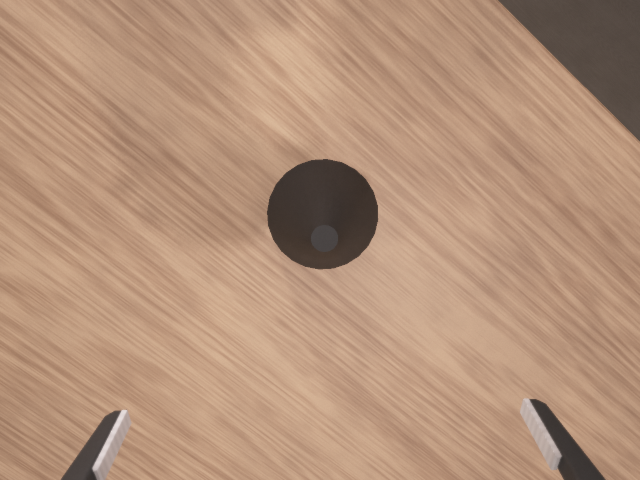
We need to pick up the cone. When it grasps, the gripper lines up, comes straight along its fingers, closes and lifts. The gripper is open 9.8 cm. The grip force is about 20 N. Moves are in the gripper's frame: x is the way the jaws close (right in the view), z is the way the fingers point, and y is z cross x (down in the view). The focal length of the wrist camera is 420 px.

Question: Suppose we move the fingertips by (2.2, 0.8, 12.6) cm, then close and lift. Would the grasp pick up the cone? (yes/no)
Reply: yes

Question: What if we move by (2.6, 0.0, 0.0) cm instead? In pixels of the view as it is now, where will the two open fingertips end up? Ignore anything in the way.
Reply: (235, 412) and (626, 401)

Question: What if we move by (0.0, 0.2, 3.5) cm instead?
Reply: (173, 331) and (473, 323)

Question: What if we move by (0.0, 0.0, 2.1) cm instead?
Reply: (157, 358) and (490, 348)

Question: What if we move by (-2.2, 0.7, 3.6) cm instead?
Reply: (110, 342) and (402, 334)
